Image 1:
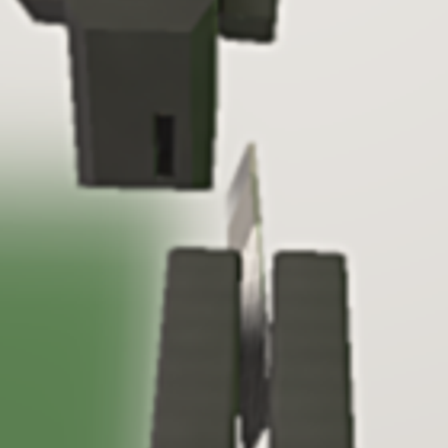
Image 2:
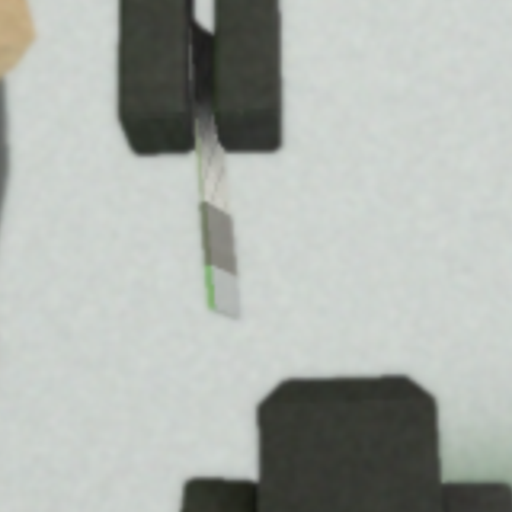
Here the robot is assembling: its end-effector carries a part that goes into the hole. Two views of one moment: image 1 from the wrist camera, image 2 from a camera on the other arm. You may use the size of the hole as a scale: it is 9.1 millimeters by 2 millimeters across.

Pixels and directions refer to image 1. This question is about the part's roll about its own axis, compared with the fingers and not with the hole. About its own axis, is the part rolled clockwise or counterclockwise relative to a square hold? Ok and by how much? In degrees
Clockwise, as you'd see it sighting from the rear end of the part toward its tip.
Clockwise, 16°

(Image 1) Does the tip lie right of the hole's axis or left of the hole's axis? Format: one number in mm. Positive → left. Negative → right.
-7.8

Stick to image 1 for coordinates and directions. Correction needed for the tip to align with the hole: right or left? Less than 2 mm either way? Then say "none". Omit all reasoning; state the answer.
Left

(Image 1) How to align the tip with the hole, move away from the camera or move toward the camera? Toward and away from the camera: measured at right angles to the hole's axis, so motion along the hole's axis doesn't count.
Away

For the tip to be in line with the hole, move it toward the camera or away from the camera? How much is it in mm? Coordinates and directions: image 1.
Away, 5.1 mm

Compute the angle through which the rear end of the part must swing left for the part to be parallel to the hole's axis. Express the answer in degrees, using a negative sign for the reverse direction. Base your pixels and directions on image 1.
5

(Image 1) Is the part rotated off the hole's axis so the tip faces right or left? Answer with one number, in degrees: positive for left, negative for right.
5

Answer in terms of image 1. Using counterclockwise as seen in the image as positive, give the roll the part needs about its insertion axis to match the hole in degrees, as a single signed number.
16

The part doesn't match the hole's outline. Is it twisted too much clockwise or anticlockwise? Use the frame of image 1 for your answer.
clockwise
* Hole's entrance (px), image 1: (165, 148)
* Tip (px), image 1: (240, 170)
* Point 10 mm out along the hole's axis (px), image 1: (157, 222)
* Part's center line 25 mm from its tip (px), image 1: (255, 394)
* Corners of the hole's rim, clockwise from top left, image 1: (154, 116), (173, 116), (175, 179), (156, 178)
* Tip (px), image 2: (225, 314)
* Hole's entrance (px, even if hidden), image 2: (312, 396)
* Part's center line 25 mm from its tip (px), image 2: (202, 62)
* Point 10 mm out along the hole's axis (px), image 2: (309, 290)
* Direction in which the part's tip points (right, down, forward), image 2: [0.12, 0.93, -0.35]
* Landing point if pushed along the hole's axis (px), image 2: (225, 394)
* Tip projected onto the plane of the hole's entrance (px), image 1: (242, 117)
